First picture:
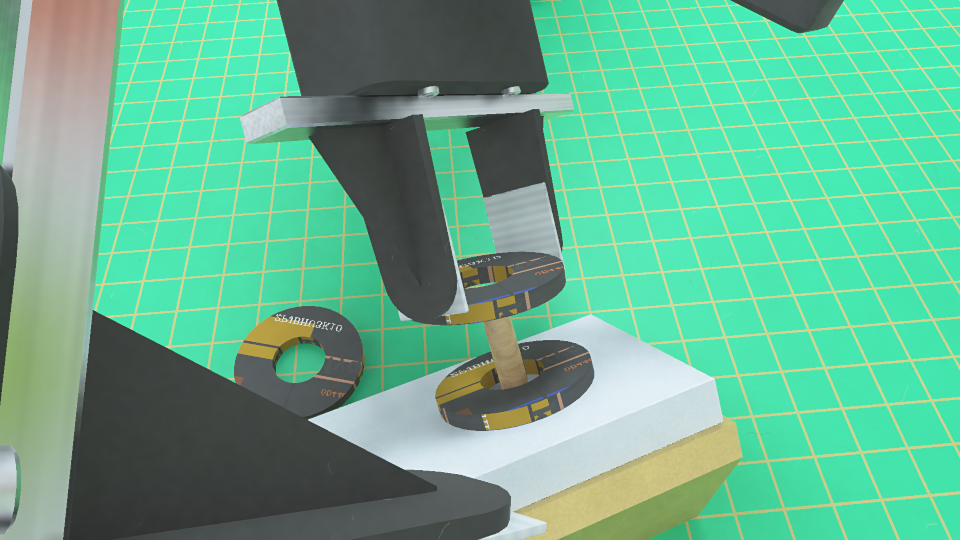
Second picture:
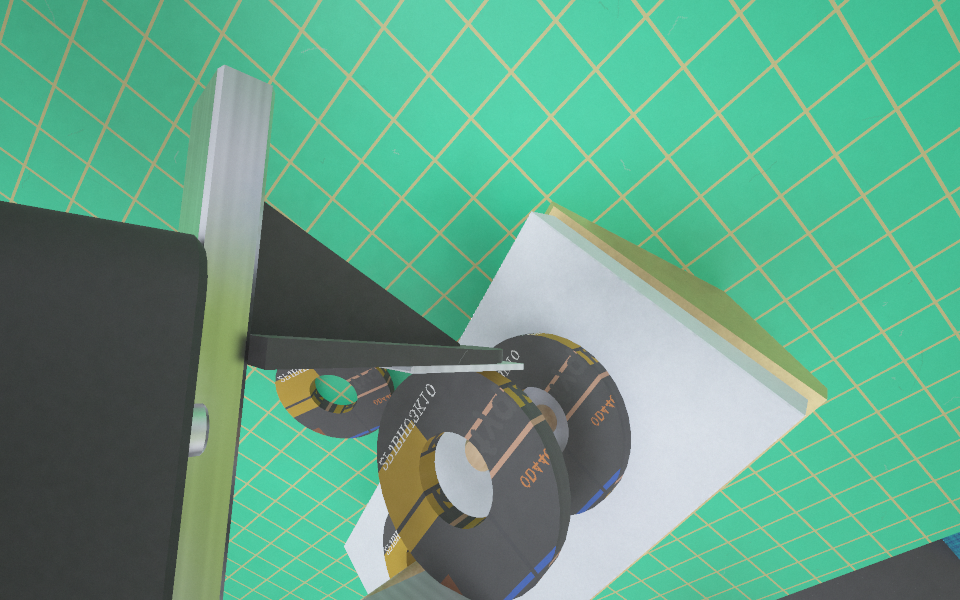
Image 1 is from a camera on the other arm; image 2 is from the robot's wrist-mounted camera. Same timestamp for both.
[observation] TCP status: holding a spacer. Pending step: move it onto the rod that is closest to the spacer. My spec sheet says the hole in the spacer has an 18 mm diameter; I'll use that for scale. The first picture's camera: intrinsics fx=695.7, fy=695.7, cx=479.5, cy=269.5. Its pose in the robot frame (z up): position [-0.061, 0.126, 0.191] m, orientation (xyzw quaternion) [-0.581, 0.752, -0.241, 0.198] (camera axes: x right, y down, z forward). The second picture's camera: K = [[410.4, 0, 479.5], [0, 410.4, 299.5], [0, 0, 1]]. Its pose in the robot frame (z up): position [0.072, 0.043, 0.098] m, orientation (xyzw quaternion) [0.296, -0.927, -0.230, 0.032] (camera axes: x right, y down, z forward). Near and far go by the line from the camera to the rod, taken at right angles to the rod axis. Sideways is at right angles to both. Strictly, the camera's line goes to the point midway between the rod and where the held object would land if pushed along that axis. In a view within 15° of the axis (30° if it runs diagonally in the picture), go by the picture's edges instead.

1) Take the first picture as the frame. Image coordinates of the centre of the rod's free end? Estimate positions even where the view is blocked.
(490, 298)
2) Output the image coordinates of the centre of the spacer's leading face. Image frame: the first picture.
(483, 293)
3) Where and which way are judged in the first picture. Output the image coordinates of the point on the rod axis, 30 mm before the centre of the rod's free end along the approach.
(459, 189)
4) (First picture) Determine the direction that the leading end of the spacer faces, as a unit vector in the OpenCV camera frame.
[0.17, 0.95, 0.27]
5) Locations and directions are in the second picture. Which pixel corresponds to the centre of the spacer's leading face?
(468, 470)
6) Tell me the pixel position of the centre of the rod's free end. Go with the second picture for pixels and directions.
(475, 454)
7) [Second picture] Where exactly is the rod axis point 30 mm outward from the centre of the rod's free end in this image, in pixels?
(342, 522)
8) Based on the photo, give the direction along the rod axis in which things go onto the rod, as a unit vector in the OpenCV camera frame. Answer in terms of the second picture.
[0.65, -0.05, 0.76]
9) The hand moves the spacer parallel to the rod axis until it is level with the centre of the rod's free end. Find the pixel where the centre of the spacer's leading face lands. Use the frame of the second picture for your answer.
(475, 466)
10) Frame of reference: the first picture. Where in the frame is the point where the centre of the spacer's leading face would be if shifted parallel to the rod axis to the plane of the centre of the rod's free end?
(485, 301)
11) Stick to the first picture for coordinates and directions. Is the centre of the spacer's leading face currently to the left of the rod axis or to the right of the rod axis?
left
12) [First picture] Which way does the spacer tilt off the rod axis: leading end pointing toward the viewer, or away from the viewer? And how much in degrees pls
away, 2°
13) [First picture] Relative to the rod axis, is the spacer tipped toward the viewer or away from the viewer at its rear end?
toward
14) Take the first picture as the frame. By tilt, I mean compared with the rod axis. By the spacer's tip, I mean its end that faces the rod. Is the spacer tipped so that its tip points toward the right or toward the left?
Its tip points toward the left.
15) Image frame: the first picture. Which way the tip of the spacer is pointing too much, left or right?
It points too much to the left.
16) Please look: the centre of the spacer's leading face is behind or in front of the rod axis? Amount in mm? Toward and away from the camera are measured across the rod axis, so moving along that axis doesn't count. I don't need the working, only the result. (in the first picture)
in front, 2.0 mm
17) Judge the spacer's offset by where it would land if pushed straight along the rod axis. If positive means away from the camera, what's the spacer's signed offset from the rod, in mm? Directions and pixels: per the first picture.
-2.0 mm
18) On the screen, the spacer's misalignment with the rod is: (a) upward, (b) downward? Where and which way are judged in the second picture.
(b) downward
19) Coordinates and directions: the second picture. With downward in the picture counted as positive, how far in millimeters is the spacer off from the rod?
+2.2 mm
